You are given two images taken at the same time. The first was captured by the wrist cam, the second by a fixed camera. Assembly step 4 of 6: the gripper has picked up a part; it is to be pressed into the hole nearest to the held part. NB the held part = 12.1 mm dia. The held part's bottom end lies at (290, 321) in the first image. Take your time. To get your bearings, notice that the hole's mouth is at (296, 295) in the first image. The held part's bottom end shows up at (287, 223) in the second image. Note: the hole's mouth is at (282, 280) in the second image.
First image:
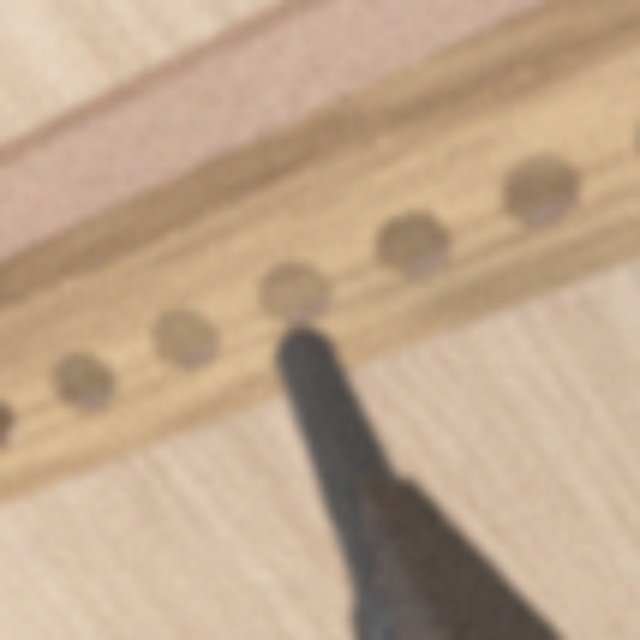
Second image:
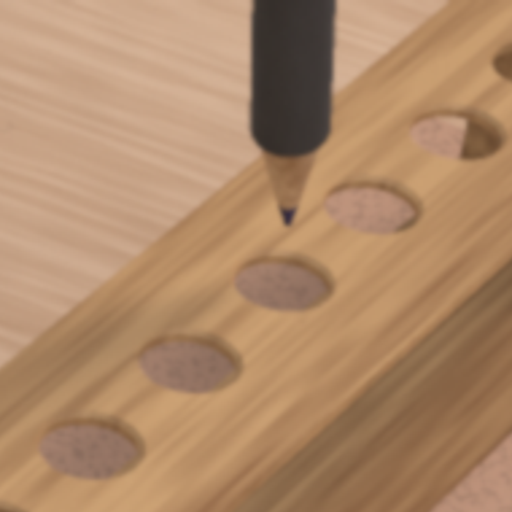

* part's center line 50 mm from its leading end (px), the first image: (327, 411)
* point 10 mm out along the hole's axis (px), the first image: (290, 316)
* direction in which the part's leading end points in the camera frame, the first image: [0.00, -0.27, 0.96]
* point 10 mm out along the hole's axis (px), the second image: (292, 225)
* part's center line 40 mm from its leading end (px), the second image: (292, 39)
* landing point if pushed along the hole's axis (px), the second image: (278, 275)
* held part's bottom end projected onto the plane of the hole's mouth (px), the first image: (295, 301)
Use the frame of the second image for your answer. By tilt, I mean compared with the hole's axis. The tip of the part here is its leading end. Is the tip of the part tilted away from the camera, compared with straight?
Yes
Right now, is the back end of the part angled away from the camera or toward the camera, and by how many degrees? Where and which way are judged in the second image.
Toward the camera, 16 degrees
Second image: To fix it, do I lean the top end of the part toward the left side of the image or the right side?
Right side
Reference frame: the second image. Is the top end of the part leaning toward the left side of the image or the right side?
Left side
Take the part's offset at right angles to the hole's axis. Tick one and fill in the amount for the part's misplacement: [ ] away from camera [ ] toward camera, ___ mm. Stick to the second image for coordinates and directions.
Away from camera, 1.2 mm
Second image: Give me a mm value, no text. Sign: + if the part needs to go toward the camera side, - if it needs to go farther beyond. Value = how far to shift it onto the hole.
1.2
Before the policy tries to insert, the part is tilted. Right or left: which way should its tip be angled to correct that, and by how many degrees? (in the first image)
Right, 11 degrees
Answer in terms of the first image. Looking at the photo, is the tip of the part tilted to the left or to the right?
To the left.
